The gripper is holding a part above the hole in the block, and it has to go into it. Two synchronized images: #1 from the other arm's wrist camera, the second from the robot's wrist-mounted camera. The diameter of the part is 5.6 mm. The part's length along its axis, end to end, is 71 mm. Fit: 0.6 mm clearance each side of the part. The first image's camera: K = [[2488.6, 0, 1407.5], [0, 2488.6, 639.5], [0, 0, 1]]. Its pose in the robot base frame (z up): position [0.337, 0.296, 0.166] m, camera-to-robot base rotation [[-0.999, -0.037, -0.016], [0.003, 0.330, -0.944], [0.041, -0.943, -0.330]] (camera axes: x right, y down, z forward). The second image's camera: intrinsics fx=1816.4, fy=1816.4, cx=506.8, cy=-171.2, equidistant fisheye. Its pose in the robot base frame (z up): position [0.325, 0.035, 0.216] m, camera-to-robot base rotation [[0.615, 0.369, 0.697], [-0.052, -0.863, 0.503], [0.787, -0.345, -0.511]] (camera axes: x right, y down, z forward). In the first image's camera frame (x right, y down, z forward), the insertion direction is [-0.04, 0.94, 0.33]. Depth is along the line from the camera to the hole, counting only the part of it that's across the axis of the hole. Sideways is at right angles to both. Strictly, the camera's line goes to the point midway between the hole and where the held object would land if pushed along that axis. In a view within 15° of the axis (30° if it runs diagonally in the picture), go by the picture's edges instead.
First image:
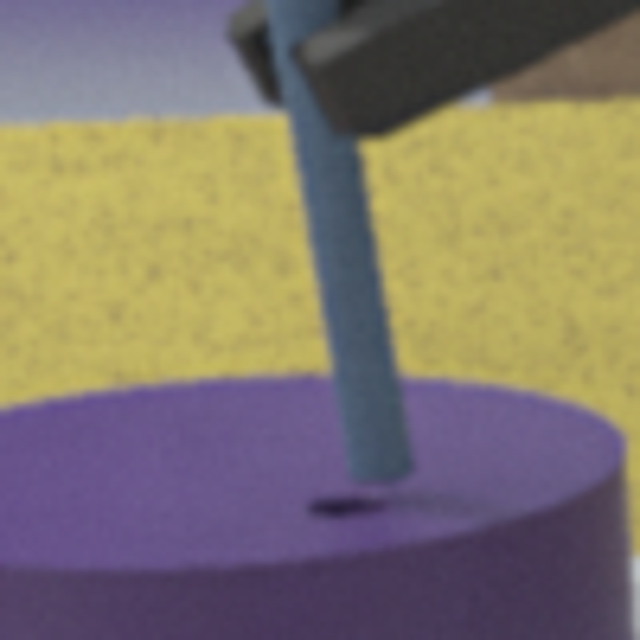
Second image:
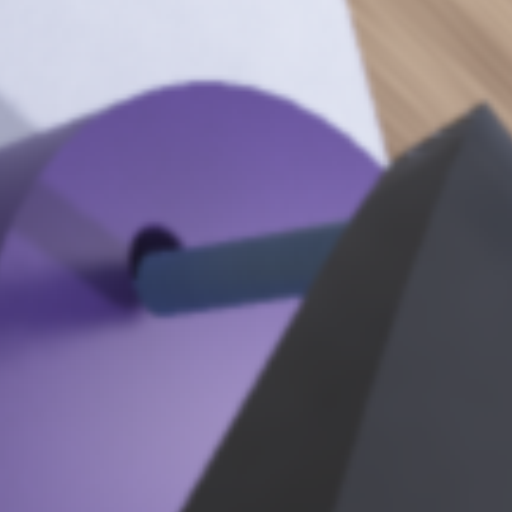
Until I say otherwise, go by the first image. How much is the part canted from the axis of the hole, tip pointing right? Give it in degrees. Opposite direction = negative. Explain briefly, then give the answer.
Tip at (383, 478)
30 mm back along its center line: (326, 142)
If it were straight, that would be at (350, 144)
The difference has a component of 24.1 px left
At about 12.5 px/mm, that's 24.1 / 12.5 = 1.9 mm
Its back end leans asin(1.9 / 30) = 4° that way, so its tip points right
Answer: 4

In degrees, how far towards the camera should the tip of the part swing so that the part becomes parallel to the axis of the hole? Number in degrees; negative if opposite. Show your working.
If it were straight, the part would be seen about 75° from end-on
It's seen about 79° from end-on
Its back end leans 79 - 75 = 4° farther from the camera, so its tip points closer to the camera
Answer: -4

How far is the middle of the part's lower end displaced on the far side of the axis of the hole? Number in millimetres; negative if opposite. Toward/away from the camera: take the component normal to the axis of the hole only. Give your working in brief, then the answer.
The first image: tip at (383, 478), hole at (348, 505)
The second image: tip at (154, 286), hole at (160, 263)
Let g be the gap along the axis, d the offset away from the first image's camera, and s the offset to the right in the first image
s ≈ 3.1 mm
In the first image it looks 2.2 mm out along the axis: 0.96 g + 0.27 d = 2.2
In the second image it looks 1.8 mm across the axis (down is positive): 1.0 d - 0.03 s = 1.8
Solving: g = 1.8 mm, d = 1.9 mm
Answer: 1.9
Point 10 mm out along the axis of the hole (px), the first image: (336, 396)
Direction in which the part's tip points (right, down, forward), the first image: [0.05, 0.96, 0.28]
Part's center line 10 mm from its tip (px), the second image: (242, 272)
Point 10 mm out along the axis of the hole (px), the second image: (239, 240)
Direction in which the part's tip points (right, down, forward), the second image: [-0.84, 0.27, 0.47]
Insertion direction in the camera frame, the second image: [-0.79, 0.35, 0.51]
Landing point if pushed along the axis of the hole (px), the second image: (141, 290)
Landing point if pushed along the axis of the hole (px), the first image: (385, 497)

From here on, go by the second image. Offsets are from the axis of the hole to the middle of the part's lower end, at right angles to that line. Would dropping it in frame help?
No
